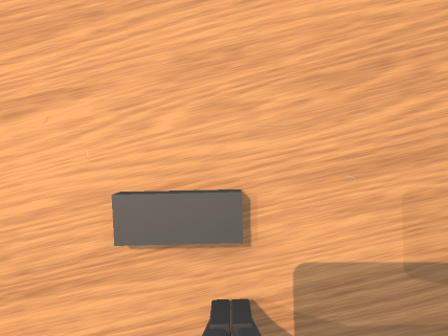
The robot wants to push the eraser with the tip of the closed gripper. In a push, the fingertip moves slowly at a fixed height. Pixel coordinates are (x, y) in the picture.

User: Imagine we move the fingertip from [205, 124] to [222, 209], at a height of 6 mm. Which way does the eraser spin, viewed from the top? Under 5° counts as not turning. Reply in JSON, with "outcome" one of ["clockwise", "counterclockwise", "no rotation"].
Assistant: {"outcome": "clockwise"}
